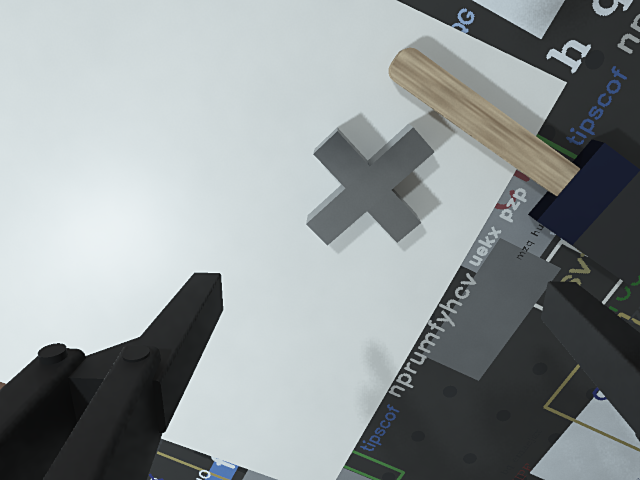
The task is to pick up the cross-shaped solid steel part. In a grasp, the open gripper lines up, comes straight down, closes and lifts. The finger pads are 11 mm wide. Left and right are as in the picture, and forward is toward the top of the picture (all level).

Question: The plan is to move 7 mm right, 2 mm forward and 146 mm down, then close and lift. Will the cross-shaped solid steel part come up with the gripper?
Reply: Yes.

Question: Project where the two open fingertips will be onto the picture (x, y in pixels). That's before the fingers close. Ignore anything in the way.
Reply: (294, 173) and (448, 176)

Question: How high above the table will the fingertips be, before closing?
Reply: 7 mm
